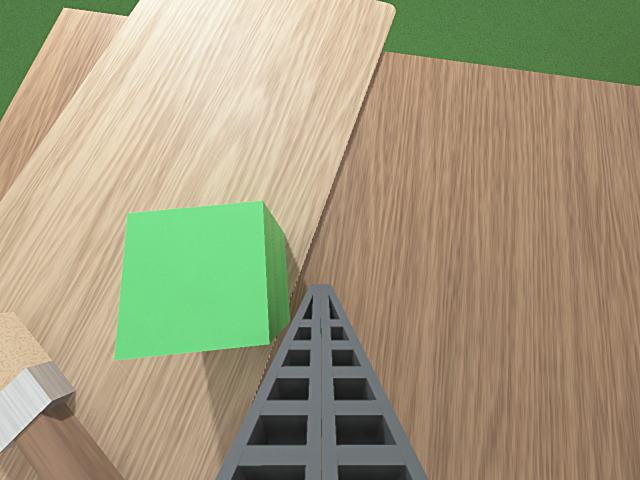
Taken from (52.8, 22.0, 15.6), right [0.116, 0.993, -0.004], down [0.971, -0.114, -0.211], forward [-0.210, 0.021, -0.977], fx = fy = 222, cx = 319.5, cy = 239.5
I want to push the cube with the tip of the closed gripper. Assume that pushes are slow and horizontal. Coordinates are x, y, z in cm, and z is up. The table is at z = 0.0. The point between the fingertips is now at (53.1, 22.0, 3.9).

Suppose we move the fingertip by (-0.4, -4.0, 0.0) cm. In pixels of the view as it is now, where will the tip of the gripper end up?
(241, 295)

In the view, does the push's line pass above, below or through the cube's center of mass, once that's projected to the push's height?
Below it

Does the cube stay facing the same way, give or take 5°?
No
